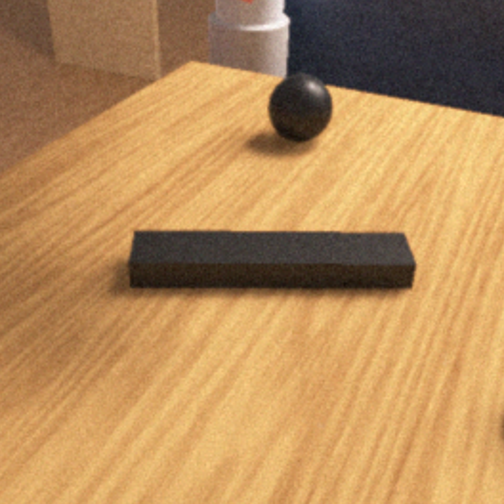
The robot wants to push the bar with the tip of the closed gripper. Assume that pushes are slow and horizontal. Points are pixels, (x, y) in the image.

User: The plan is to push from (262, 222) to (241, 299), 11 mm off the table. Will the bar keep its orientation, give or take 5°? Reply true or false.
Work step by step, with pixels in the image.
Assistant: In the image, it goes mostly down.
The center of mass is at (271, 259).
The push's line passes left of the center of mass.
Pushing down, left of the center of mass, turns it counterclockwise.
Answer: false
